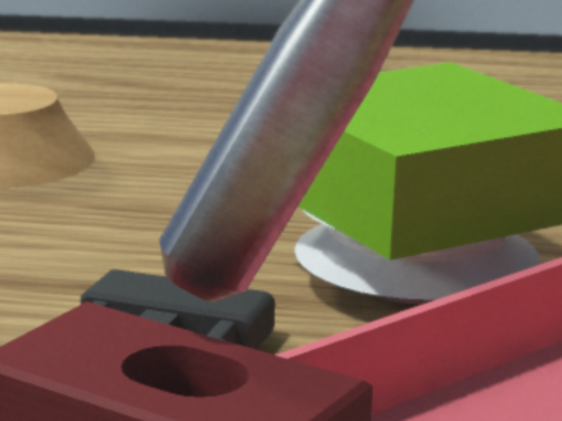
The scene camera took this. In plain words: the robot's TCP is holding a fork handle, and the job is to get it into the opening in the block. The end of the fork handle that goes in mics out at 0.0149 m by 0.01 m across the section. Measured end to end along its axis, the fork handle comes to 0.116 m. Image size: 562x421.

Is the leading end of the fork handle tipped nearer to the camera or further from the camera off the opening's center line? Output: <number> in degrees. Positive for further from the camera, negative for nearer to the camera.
+4
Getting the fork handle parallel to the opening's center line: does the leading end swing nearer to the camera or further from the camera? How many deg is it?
Nearer, 4°
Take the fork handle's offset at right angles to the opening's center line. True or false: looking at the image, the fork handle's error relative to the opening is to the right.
True
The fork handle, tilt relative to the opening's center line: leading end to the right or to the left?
Left
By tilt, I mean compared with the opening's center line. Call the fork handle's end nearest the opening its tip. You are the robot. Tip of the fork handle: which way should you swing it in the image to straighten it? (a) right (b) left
a
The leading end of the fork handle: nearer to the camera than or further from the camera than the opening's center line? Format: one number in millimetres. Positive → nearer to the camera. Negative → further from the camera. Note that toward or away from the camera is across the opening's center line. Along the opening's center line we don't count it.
-14.8
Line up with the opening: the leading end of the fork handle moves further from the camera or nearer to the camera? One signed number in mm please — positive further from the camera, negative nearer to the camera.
-14.8
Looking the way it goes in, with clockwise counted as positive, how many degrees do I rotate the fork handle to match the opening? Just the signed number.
+29
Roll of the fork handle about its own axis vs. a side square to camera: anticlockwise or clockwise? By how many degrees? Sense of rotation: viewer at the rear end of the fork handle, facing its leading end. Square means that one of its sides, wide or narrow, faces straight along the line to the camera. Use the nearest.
Anticlockwise, 7°
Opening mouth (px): [184, 370]
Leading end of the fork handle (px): [191, 284]
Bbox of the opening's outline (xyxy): [121, 345, 249, 396]
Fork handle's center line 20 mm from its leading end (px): [257, 172]
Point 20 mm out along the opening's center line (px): [184, 236]
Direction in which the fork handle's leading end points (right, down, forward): [-0.47, 0.76, 0.45]
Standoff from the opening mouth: 6.9 mm
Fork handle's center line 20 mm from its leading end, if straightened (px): [190, 153]
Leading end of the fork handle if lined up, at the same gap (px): [184, 325]
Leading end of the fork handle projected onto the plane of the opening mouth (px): [191, 327]
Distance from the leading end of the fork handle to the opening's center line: 14.9 mm
